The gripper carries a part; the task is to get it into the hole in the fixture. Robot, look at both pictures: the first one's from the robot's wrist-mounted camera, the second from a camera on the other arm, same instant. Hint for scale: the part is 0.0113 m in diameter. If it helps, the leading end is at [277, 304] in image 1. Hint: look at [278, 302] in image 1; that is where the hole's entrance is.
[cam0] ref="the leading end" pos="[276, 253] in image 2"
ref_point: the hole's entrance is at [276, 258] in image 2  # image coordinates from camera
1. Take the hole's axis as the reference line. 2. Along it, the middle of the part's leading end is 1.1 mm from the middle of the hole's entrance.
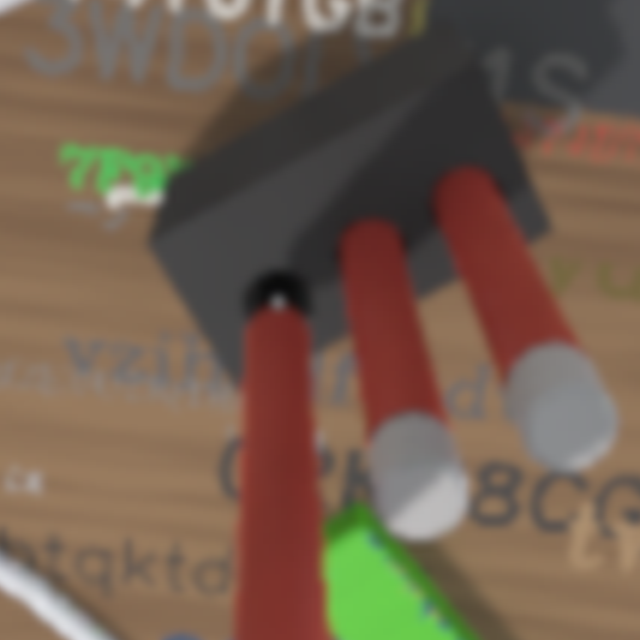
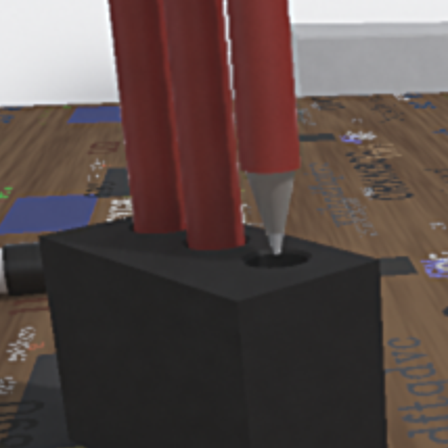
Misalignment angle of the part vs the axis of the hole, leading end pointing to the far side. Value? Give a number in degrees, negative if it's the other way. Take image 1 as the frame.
0.0
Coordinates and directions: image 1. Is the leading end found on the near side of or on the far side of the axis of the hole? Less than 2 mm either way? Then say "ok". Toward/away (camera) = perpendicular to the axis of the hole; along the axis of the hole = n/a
ok
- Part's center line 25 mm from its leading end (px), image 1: [278, 354]
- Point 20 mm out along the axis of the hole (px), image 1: [279, 341]
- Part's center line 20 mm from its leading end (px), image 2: [269, 152]
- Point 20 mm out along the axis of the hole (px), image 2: [269, 157]
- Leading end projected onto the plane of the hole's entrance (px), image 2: [277, 258]
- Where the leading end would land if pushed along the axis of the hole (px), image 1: [277, 302]
